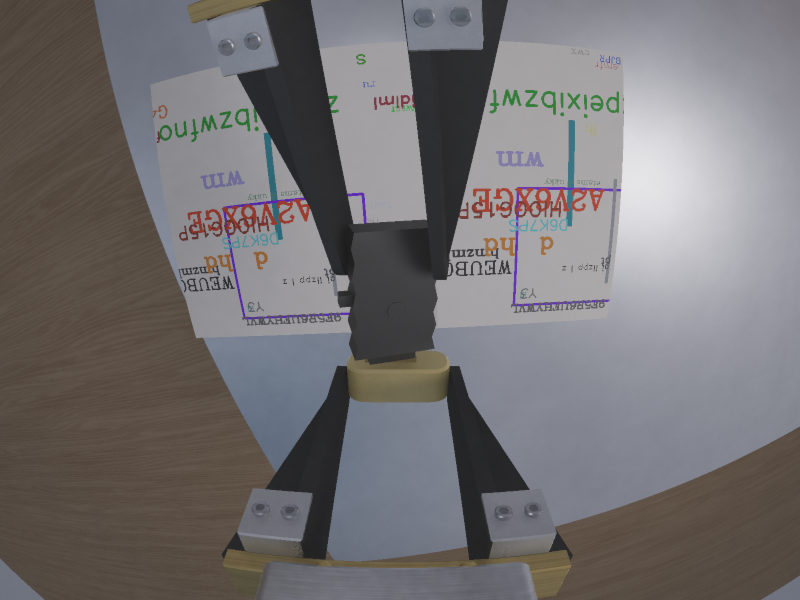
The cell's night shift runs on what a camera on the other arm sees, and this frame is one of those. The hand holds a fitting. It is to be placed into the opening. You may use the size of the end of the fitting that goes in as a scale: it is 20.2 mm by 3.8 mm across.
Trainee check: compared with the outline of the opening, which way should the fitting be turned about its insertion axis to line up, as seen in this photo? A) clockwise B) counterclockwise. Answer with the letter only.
A
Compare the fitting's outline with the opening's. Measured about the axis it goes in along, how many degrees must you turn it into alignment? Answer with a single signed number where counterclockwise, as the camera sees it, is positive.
-17 degrees
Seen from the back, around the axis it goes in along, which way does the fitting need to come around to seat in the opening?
Clockwise
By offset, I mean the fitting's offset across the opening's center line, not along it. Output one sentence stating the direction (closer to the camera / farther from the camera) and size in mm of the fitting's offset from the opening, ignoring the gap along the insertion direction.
The fitting is 3.1 mm closer to the camera.
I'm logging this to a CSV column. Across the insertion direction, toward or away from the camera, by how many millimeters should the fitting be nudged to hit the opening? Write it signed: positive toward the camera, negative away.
-3.1
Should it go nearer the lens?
No
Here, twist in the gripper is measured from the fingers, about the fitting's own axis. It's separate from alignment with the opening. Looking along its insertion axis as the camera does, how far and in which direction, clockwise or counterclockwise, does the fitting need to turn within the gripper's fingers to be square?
It needs to turn 29° clockwise in the fingers.
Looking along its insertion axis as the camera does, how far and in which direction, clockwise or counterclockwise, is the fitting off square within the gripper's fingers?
It's 29° counterclockwise off square in the fingers.
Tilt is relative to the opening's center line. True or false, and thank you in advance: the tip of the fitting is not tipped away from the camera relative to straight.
False
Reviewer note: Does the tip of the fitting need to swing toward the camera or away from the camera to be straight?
The tip needs to swing 3° toward the camera.
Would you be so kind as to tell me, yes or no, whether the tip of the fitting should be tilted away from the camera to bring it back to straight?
No
